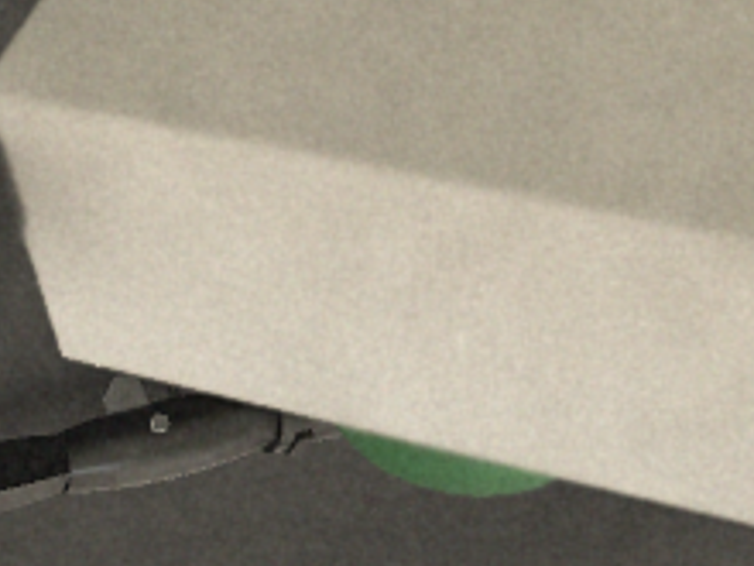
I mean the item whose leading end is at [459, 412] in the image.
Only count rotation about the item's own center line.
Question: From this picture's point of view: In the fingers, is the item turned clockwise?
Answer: Yes

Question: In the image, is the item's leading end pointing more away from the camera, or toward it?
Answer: Away

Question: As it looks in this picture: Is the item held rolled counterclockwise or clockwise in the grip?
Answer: Clockwise
